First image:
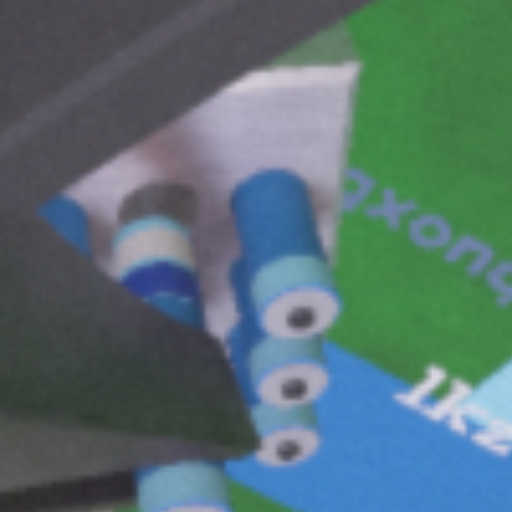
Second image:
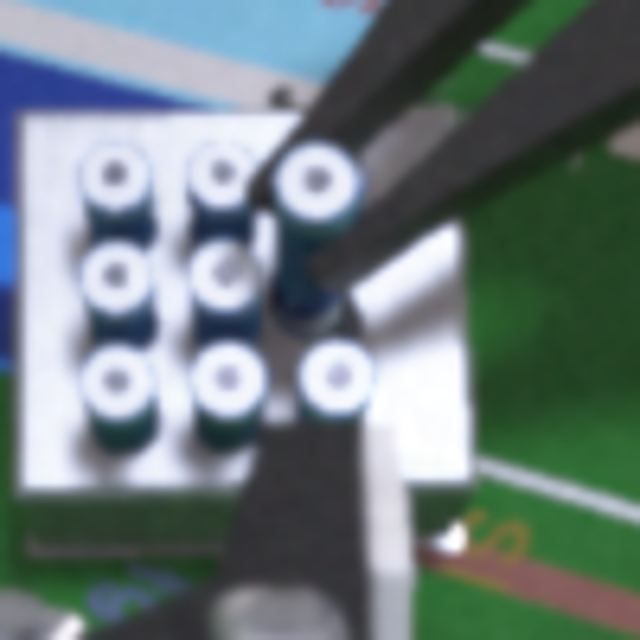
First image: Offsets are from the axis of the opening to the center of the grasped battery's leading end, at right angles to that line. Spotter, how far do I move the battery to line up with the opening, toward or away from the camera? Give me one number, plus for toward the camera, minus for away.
+3.3 mm
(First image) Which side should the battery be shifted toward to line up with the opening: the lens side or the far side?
the lens side
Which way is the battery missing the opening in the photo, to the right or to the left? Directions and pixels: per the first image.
It's missing it to the left.
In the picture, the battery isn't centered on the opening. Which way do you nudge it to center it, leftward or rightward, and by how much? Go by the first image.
Rightward, 1.7 mm
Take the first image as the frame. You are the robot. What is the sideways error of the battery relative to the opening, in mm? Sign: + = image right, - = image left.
-1.7 mm
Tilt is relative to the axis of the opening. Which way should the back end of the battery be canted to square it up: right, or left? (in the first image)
It should be canted right.
